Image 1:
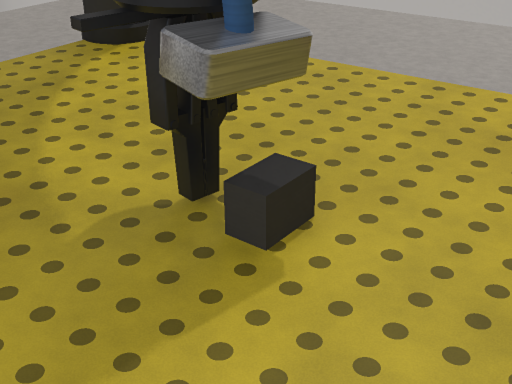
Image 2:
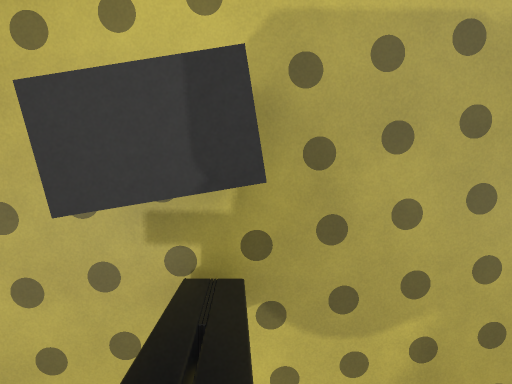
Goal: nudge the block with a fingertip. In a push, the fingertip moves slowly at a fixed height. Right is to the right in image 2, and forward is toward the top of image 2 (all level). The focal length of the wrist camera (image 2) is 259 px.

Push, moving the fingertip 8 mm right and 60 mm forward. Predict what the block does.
It slides, and turns counterclockwise by about 35° (seen from above).
